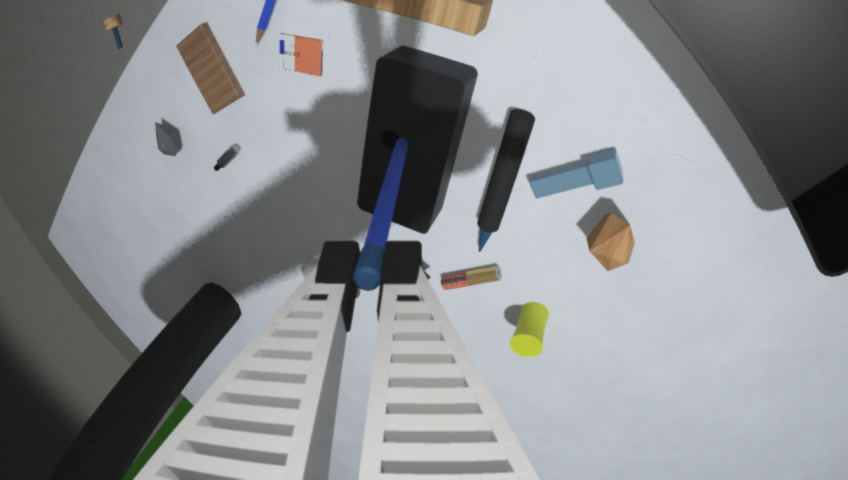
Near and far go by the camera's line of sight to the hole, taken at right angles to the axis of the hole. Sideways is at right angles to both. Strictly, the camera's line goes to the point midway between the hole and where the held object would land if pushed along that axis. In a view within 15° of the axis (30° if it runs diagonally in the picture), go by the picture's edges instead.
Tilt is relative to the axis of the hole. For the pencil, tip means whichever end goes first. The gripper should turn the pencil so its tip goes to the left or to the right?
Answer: So the tip goes to the right.
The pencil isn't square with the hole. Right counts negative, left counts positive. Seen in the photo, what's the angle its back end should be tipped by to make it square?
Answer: 7°
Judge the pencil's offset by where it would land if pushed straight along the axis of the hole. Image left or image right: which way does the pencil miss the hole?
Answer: Image right
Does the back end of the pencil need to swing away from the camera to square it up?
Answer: Yes
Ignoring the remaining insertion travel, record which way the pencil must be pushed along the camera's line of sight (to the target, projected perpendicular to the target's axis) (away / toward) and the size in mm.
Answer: Away, 8.3 mm
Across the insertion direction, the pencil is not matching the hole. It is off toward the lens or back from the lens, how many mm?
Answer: Toward the lens, 8.3 mm.
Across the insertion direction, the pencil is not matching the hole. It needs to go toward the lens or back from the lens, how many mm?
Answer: Back from the lens, 8.3 mm.
